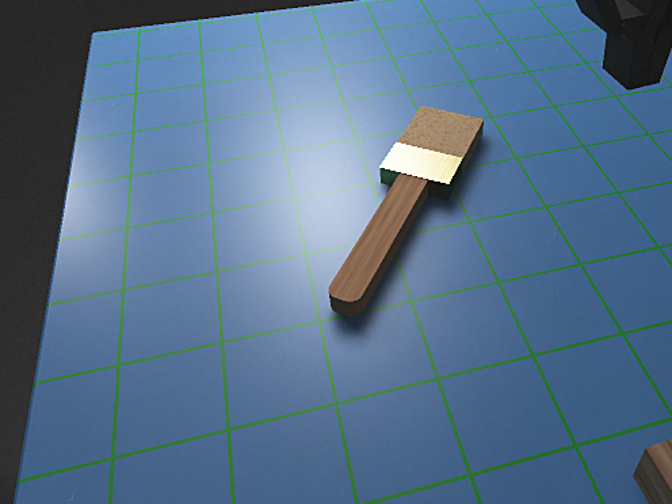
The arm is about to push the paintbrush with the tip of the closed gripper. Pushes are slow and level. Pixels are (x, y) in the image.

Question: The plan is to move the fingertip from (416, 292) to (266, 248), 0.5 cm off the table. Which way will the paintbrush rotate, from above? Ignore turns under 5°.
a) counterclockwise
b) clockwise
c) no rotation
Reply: b
